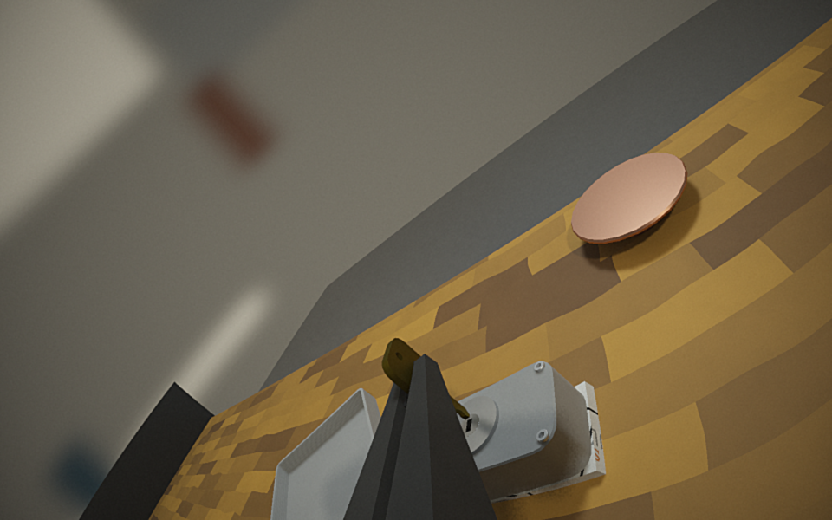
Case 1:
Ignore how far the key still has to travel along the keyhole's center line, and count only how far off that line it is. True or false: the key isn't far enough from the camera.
False
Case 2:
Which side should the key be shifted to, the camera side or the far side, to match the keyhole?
The camera side, 2 mm.
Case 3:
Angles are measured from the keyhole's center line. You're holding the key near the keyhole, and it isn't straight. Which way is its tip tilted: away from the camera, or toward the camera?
toward
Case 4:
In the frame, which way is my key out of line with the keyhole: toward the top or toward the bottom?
top
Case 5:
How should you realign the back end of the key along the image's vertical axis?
Tilt it down
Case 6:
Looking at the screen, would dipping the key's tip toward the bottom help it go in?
No
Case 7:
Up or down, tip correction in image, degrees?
Up 4.0°
